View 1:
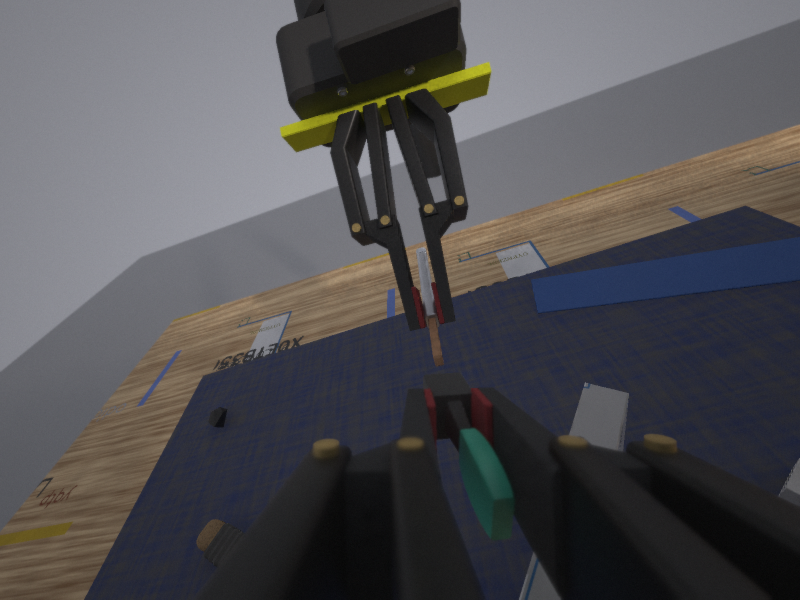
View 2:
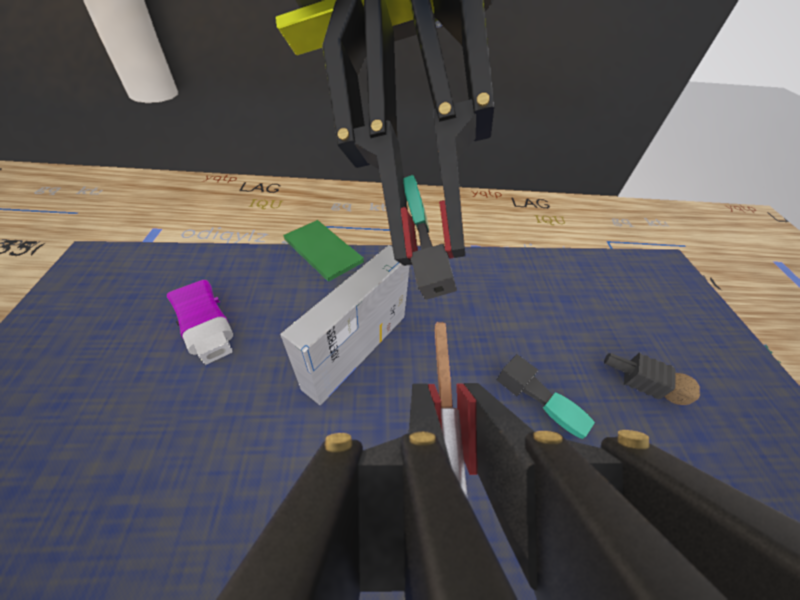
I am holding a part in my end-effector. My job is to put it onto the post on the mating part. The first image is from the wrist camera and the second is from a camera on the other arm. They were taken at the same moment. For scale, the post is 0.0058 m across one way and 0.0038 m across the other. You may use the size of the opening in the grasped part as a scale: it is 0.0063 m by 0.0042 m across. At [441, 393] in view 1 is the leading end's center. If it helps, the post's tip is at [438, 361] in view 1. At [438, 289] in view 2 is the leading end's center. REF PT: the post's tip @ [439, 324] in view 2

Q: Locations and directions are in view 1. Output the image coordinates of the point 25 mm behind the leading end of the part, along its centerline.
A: [461, 433]
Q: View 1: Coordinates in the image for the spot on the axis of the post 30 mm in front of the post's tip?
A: [447, 415]
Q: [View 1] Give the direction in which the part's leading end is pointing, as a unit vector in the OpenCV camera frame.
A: [-0.13, -0.25, 0.96]
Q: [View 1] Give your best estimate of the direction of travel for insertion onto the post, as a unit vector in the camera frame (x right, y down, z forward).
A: [0.01, -0.47, 0.88]
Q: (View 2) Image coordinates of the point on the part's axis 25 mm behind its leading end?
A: [425, 239]
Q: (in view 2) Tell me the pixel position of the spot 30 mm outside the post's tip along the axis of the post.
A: [434, 264]
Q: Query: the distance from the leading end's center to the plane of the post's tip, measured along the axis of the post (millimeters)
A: 17
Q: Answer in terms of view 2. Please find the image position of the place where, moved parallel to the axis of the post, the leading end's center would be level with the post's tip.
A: [441, 326]
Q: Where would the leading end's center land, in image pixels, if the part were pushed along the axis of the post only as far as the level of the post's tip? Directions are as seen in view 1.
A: [437, 364]
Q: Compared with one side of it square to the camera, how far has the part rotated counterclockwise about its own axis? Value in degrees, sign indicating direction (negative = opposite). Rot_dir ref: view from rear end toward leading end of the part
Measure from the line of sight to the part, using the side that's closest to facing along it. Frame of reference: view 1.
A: -24
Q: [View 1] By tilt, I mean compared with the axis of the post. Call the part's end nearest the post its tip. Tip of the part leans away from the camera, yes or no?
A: Yes
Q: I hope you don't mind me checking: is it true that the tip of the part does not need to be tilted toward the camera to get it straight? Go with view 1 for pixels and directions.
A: No
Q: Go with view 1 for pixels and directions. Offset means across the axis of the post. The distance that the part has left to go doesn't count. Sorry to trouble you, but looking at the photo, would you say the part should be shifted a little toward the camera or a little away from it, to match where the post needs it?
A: toward
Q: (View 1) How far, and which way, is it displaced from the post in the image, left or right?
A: 1 mm left
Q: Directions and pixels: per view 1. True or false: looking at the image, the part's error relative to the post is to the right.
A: False
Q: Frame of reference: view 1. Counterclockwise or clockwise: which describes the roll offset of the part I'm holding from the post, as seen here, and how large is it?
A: Clockwise, 15°.
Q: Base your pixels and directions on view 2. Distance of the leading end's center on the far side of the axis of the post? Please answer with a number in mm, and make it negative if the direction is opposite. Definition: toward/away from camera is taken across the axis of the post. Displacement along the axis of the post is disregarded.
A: 1
